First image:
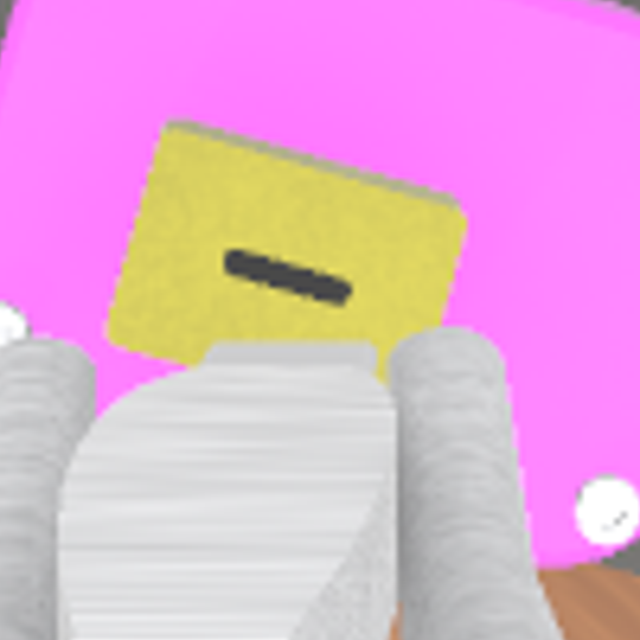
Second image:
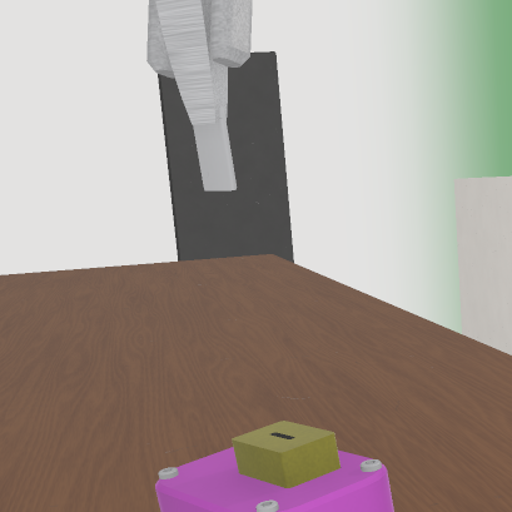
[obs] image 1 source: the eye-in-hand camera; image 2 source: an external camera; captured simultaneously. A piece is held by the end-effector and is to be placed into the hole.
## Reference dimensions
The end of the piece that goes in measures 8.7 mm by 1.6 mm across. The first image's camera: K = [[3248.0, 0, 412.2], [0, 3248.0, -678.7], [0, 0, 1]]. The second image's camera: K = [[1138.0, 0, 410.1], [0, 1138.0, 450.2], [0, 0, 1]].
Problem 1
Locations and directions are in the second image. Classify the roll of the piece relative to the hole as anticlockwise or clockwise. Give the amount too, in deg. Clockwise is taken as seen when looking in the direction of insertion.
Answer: Anticlockwise, 16 degrees
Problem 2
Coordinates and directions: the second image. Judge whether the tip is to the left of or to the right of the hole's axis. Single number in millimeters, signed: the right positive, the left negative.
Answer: -2.6
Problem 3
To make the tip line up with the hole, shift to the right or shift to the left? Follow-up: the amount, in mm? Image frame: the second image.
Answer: Right, 2.6 mm
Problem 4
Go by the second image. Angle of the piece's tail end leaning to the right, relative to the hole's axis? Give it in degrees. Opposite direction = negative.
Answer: 2
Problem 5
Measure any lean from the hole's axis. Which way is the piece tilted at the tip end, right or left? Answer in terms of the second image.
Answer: Left
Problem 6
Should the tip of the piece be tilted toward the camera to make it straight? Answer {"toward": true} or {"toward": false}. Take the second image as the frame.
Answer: {"toward": true}
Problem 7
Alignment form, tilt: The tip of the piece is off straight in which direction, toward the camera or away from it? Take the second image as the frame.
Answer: The tip is off straight by 3° away from the camera.
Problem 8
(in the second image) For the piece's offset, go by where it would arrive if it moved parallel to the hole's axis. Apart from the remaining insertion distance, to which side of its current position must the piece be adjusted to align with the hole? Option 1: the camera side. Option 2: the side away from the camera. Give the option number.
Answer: 2
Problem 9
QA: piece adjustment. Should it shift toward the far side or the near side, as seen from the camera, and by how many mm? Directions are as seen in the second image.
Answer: Far side, 2.9 mm
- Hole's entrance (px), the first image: (286, 277)
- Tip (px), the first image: (292, 356)
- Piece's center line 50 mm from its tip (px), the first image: (221, 571)
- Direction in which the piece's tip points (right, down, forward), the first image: [0.01, 0.16, 0.99]
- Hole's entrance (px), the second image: (282, 435)
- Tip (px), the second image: (220, 190)
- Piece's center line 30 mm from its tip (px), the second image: (195, 39)
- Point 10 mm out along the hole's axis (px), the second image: (273, 393)
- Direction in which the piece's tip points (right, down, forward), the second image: [0.11, 0.93, 0.35]
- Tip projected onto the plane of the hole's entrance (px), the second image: (271, 441)
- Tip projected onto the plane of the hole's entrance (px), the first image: (284, 218)
